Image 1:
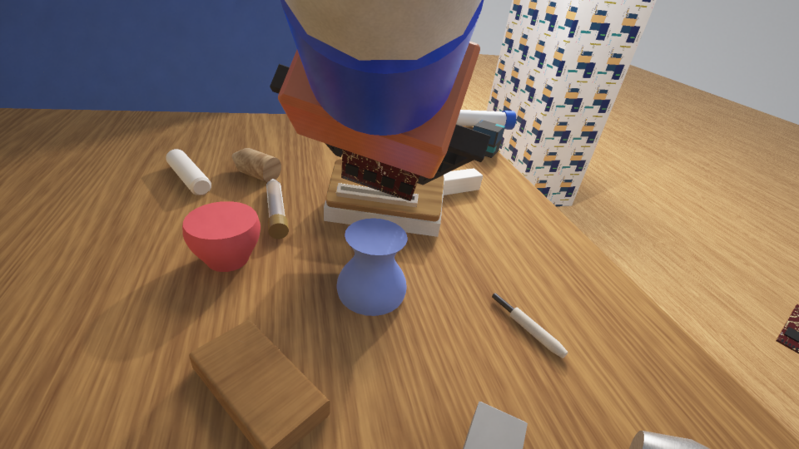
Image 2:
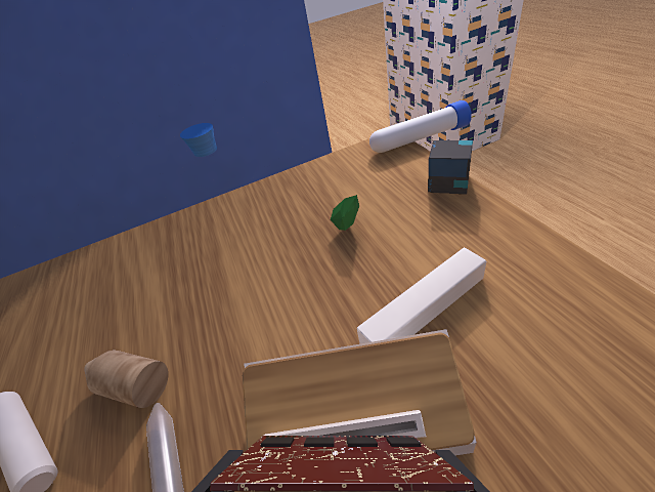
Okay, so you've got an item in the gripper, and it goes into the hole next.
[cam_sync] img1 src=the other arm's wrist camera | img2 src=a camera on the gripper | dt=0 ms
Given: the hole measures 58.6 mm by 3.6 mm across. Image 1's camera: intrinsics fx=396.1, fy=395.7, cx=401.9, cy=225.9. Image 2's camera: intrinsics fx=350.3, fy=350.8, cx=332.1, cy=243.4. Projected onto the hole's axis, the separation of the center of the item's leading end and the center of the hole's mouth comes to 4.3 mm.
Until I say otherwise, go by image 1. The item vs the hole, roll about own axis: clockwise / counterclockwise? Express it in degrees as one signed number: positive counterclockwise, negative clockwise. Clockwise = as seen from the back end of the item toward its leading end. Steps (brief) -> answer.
Across its leading end, its midline runs from (342, 177) to (409, 200)
Matched to the hole, that would run from (341, 182) to (411, 196)
So it's rolled about 9° clockwise
=> -9

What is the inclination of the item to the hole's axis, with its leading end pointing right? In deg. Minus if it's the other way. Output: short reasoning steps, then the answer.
Leading end at (376, 189)
30 mm back along its center line: (380, 166)
If it were straight, that would be at (376, 165)
The difference has a component of 4.5 px right
At about 1.42 px/mm, that's 4.5 / 1.42 = 3.2 mm
Its back end leans asin(3.2 / 30) = 6° that way, so its leading end points left
=> -6

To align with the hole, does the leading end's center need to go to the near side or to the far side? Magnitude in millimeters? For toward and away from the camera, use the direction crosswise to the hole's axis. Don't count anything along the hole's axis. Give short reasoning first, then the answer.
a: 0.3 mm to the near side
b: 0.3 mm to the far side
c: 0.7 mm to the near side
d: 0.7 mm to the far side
Leading end at (376, 189), hole at (377, 192)
Gap along the axis ≈ 4.3 mm
Pushed straight in, it lands at (376, 192)
Its miss has a component of 0.8 px to the far side
Scale that way ≈ 1.07 px/mm
Offset = 0.8 / 1.07 = 0.7 mm
=> c
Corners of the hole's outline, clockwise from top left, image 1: (340, 185), (414, 196), (414, 200), (340, 189)
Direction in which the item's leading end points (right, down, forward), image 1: [-0.16, 0.45, 0.88]
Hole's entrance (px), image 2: (341, 437)
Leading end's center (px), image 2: (337, 437)
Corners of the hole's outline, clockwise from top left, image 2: (267, 443), (415, 420), (417, 430), (268, 453)
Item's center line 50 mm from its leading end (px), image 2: (340, 473)
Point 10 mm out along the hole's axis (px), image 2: (339, 442)
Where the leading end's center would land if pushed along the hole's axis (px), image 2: (338, 435)

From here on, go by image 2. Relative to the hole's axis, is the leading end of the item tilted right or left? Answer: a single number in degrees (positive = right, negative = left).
-6

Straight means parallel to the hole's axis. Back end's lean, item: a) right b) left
a
